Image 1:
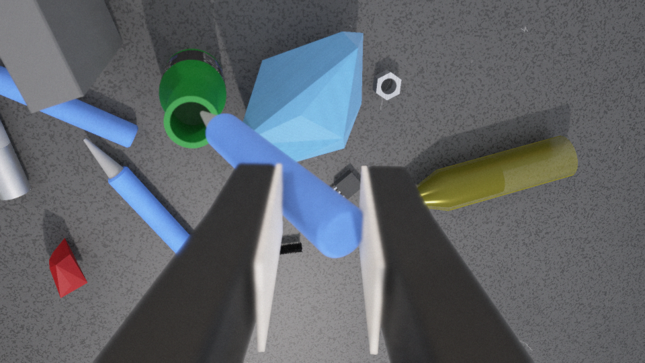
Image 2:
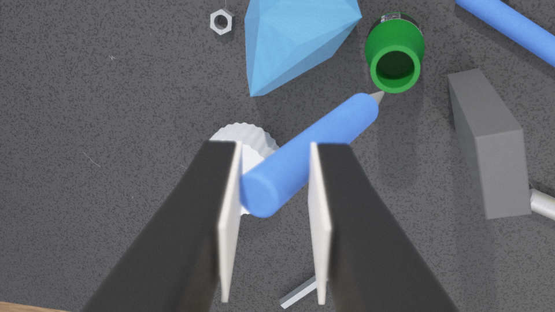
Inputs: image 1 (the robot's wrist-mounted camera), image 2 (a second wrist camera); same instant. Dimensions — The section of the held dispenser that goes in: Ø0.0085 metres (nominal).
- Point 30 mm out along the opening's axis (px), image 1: (190, 150)
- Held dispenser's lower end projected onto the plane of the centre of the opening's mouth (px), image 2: (382, 85)
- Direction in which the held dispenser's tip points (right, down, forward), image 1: [-0.47, -0.35, 0.81]
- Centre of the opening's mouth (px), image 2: (395, 69)
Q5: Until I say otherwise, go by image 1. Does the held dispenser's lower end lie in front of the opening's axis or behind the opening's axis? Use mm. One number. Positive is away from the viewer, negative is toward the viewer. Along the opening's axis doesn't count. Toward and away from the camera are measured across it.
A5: -7.3
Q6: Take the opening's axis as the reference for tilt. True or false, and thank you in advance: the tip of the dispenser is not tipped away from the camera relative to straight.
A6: False
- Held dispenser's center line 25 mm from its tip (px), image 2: (361, 110)
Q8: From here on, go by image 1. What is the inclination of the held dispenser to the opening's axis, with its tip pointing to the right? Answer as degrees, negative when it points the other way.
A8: -17
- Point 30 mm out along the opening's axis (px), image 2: (395, 89)
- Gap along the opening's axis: 12.2 mm
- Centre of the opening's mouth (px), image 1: (191, 122)
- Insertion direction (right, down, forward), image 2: [0.22, -0.40, 0.89]
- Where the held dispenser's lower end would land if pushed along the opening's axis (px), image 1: (202, 104)
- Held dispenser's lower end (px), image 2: (382, 92)
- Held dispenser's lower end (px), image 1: (202, 113)
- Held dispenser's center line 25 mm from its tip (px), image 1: (226, 133)
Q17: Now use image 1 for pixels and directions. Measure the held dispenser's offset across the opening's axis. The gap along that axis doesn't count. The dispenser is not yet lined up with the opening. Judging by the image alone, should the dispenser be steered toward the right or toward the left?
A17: Toward the left
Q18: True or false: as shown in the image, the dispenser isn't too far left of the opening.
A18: True
